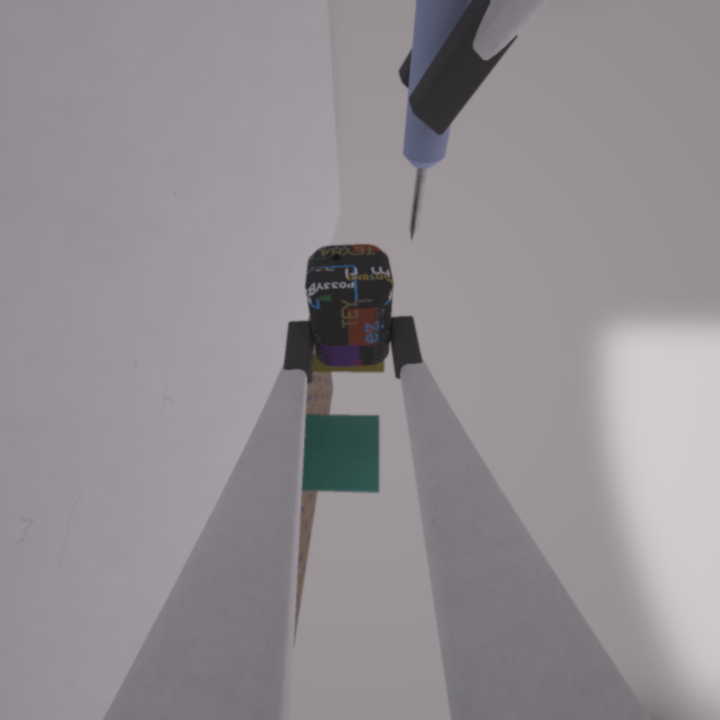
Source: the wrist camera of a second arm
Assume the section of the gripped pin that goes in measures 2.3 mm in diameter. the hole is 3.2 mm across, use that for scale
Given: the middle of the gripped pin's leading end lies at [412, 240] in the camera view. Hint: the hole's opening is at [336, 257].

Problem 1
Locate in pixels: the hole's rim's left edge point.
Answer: [330, 257]

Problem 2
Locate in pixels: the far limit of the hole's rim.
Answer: [336, 254]

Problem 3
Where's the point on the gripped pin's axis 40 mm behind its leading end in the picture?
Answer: [440, 35]

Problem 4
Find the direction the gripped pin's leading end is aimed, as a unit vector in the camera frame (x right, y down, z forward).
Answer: [0.01, 0.58, 0.82]

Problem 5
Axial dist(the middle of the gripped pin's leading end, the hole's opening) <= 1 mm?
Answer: yes

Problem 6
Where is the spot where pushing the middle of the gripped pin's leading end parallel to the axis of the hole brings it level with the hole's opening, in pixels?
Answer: [412, 241]

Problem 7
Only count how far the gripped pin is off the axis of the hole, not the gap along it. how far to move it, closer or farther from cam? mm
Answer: closer, 8.2 mm

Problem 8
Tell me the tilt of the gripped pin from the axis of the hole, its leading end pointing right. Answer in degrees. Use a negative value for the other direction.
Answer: -1

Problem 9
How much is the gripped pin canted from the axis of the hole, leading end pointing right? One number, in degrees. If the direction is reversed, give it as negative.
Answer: -1

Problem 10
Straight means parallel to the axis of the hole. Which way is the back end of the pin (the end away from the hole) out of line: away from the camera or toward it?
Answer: Toward it

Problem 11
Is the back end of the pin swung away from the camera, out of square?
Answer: No

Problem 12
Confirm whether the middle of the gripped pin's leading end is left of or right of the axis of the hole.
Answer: right

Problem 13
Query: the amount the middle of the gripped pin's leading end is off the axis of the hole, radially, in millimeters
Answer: 21.2 mm
